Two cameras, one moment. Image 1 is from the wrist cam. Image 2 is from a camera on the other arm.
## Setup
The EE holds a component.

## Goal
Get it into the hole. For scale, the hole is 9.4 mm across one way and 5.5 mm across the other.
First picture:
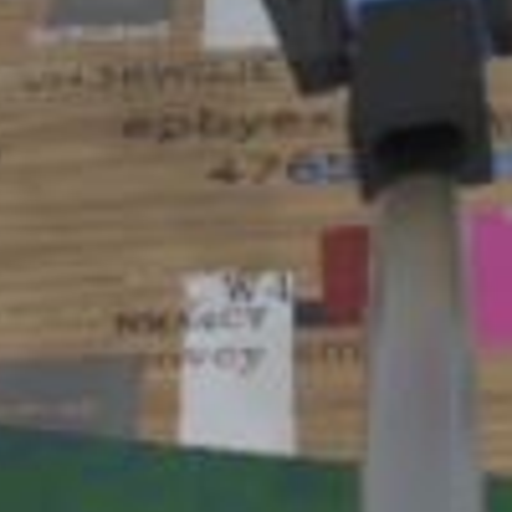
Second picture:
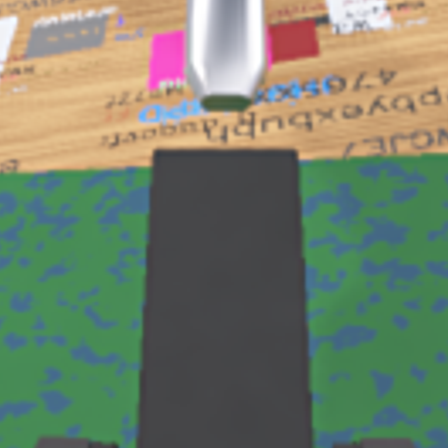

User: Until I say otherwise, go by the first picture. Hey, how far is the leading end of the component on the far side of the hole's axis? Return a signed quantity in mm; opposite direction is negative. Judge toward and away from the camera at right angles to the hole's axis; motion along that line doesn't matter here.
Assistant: -0.5
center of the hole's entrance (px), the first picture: [420, 152]
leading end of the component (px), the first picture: [419, 186]
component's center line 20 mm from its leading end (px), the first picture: [419, 290]
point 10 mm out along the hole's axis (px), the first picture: [420, 196]
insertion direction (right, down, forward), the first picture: [0.00, -0.46, 0.89]
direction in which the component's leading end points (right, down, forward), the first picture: [0.00, -0.46, 0.89]
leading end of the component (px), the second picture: [225, 103]
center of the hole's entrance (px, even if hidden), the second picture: [225, 181]
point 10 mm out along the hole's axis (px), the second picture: [225, 101]
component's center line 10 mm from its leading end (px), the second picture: [225, 32]
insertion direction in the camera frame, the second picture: [0.00, 0.73, -0.68]
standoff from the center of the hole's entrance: 9.2 mm
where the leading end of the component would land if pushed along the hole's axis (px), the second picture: [225, 177]
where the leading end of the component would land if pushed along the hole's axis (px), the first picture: [419, 146]
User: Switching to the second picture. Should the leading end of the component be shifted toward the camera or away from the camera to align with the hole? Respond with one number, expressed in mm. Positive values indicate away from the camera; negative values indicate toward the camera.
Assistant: 0.6
